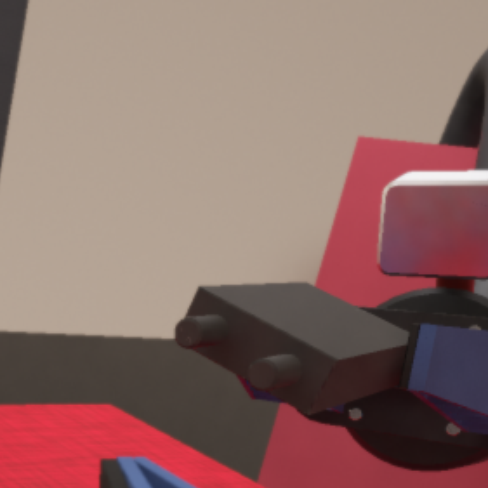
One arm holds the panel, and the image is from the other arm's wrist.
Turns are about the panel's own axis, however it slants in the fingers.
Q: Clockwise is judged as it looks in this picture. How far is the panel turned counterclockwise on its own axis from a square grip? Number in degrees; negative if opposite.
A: -20

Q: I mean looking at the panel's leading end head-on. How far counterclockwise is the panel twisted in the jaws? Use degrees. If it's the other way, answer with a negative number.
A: -20

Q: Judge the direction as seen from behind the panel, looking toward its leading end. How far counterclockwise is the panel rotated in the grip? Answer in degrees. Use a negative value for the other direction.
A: 20
